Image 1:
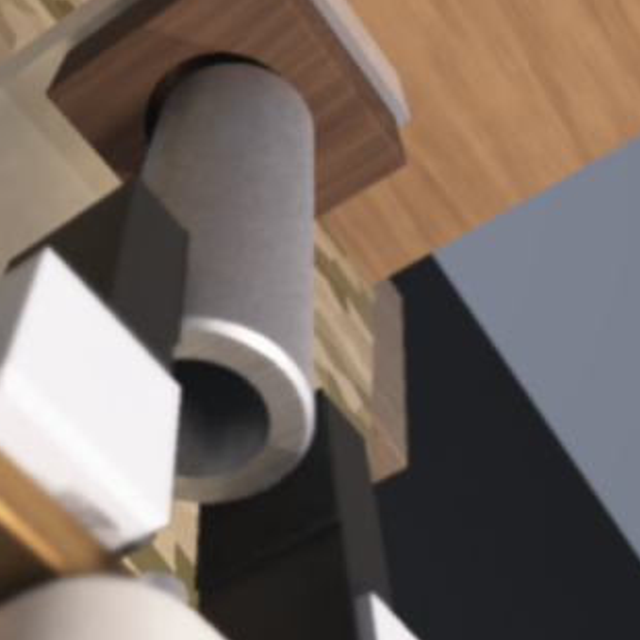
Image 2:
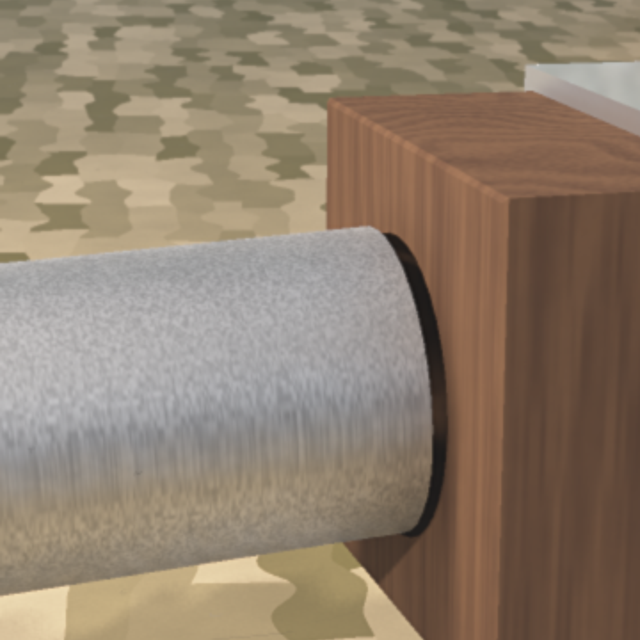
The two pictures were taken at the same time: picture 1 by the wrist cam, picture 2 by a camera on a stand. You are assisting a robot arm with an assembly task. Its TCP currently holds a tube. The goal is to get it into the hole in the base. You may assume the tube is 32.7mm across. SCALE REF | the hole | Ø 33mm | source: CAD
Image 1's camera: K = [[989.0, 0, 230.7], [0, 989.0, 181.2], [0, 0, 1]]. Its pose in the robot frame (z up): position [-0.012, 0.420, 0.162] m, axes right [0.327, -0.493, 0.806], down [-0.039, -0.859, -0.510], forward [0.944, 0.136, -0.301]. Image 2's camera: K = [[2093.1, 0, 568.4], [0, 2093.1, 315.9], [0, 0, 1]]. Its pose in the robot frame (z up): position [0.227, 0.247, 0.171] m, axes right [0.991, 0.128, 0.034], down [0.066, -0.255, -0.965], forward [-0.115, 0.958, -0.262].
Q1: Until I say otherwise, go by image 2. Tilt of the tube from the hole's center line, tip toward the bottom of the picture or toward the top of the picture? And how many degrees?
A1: up, 2 degrees
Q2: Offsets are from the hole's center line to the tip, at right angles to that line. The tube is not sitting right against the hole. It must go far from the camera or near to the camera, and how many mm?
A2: Far from the camera, by 3 mm.
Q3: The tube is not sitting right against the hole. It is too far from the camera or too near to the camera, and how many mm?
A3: Too near to the camera, by 3 mm.
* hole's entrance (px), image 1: (222,126)
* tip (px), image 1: (235,136)
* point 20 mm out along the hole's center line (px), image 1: (217,169)
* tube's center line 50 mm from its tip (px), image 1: (214,272)
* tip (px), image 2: (382,379)
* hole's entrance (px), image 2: (396,385)
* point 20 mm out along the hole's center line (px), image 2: (213,401)
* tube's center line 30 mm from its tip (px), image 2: (97,416)
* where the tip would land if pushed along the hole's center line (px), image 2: (404,377)
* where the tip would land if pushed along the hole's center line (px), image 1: (236,131)
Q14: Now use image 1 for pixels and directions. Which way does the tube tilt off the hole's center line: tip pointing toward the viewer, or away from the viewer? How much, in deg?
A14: toward, 1 degree
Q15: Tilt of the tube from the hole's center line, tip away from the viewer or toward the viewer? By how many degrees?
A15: toward, 1 degree
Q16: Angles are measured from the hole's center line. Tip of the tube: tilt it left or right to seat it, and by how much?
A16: Left by 2°
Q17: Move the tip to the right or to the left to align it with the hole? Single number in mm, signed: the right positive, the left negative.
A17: -3
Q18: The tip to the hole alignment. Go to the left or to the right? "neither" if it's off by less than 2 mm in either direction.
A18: left
